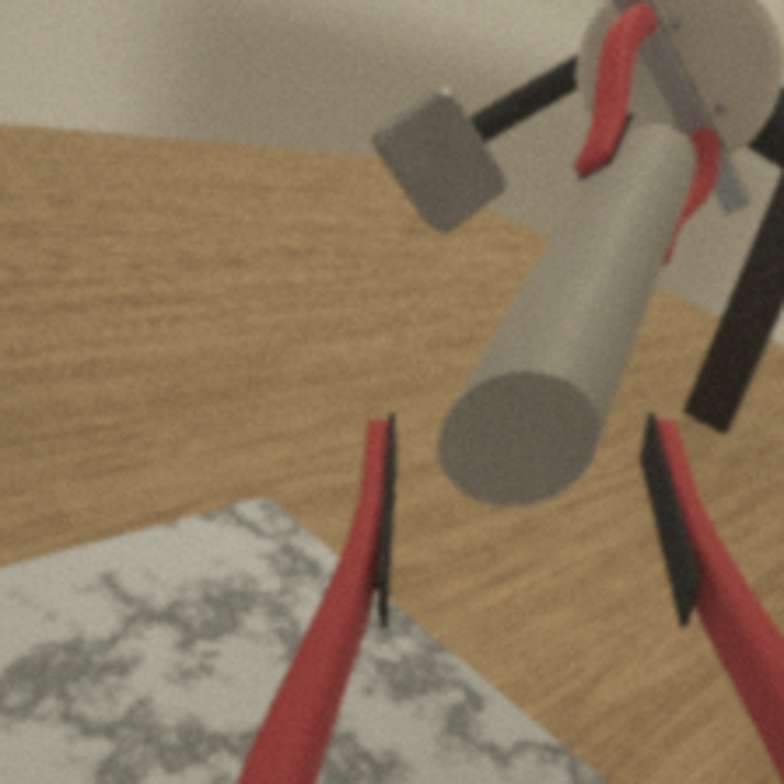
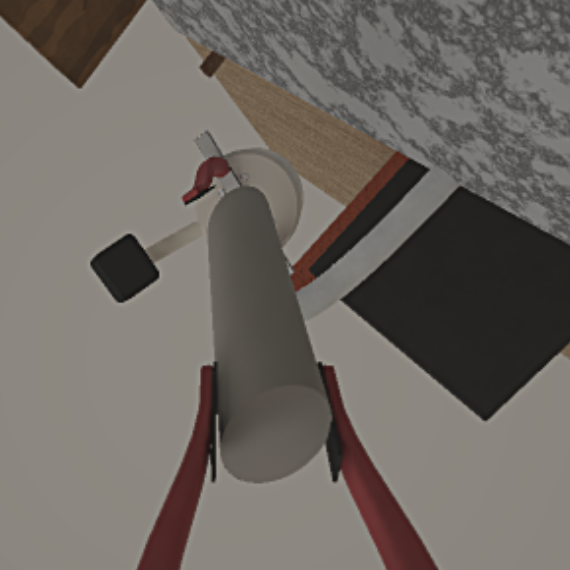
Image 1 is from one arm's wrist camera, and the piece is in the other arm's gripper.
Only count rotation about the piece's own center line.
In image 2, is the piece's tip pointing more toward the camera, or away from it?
Away
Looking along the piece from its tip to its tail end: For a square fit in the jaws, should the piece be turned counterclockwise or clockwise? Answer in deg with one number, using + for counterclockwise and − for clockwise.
-20
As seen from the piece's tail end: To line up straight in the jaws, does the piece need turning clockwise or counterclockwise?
Counterclockwise
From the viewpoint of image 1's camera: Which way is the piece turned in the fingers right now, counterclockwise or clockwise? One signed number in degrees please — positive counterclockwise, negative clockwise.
20
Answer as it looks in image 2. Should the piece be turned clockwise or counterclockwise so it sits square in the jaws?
Counterclockwise
